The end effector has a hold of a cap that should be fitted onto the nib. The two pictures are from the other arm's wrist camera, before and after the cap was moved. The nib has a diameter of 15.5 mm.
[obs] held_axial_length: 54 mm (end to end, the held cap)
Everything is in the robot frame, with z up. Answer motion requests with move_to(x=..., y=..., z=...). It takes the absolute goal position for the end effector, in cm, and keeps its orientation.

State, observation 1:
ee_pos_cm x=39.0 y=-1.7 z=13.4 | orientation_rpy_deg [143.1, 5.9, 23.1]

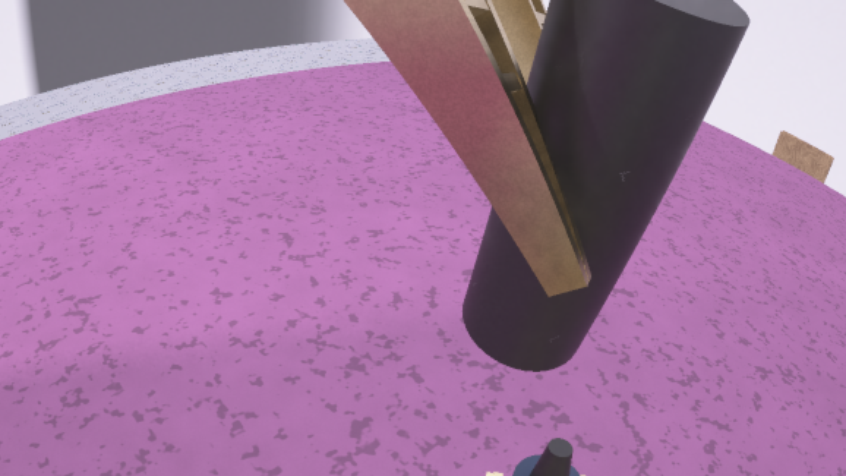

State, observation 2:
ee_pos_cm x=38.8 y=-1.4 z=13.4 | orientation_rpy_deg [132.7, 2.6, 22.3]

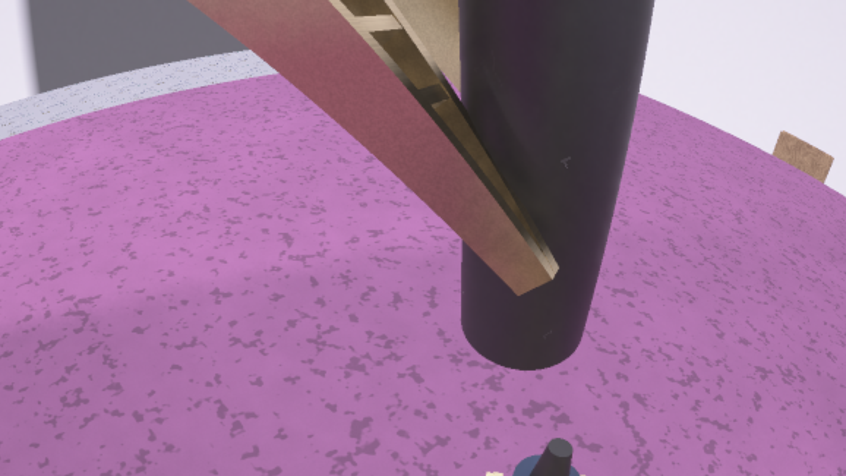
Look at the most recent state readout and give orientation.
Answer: [132.7, 2.6, 22.3]
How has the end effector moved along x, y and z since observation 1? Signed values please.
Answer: x=-0.2 y=0.3 z=0.0
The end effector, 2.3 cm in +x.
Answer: move_to(x=41.1, y=-1.4, z=13.4)
